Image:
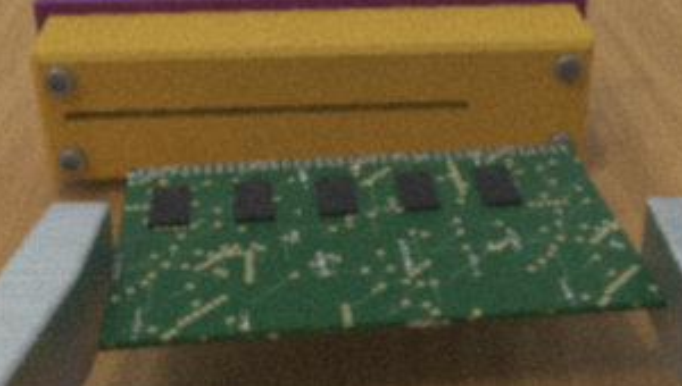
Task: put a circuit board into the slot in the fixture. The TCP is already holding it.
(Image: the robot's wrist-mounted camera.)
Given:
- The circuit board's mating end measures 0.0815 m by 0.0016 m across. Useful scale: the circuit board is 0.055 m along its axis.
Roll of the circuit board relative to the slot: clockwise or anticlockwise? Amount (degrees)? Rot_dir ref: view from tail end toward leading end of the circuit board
0.0 degrees
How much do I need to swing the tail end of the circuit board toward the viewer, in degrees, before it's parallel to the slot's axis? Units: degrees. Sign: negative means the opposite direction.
-2.9
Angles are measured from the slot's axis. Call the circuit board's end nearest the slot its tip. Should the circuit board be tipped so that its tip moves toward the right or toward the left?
Its tip should move toward the right.
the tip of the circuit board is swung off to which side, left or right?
left
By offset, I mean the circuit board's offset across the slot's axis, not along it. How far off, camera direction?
1.2 mm too close to the camera.
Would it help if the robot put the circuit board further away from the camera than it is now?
Yes
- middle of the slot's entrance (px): [269, 110]
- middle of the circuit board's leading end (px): [354, 159]
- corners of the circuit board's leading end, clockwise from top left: [140, 167], [558, 143], [557, 151], [141, 175]
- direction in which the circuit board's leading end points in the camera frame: [-0.14, -0.43, 0.89]
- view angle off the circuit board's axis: 26.2 degrees
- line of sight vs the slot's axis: 26.2 degrees
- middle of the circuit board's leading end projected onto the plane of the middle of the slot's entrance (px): [349, 104]
